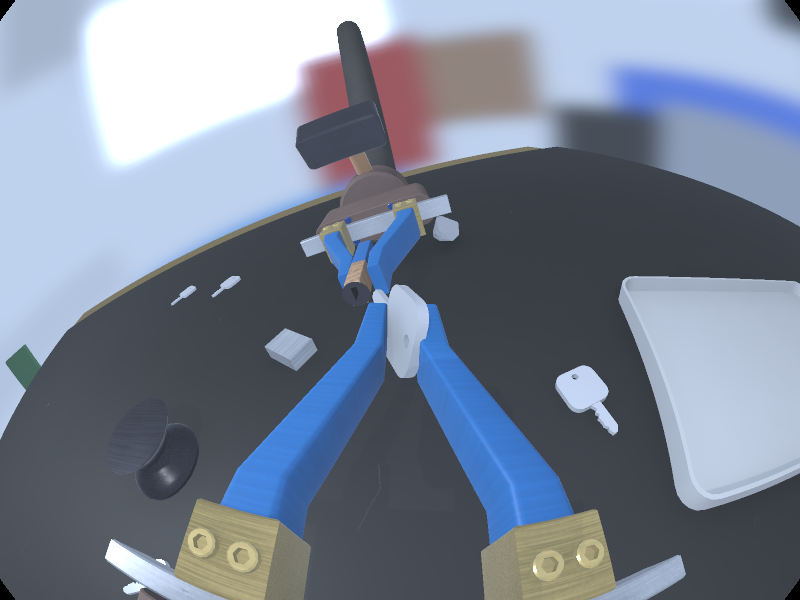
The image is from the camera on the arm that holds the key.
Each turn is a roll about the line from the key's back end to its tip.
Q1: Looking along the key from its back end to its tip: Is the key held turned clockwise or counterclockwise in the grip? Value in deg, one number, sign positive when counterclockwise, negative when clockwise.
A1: -10
